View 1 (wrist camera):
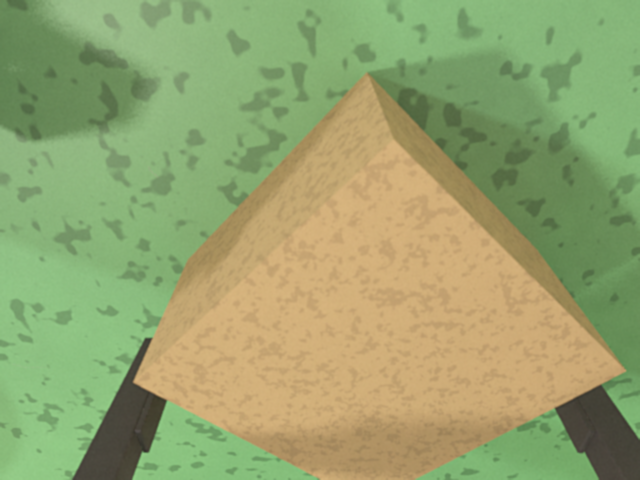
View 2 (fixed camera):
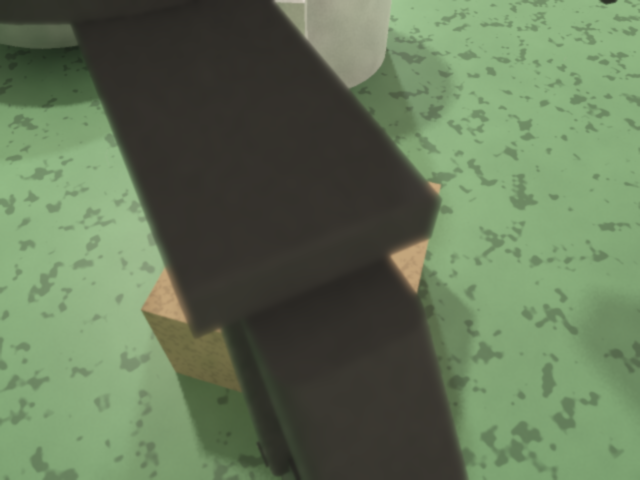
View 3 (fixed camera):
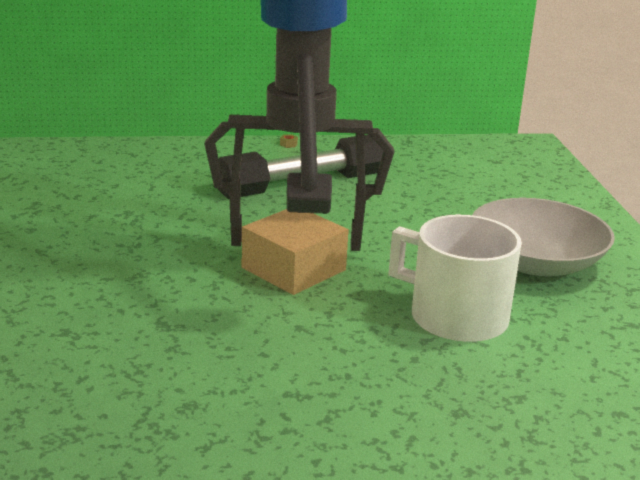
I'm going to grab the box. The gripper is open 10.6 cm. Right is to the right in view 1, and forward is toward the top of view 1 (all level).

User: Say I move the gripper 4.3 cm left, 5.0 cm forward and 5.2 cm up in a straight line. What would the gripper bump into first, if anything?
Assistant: The box
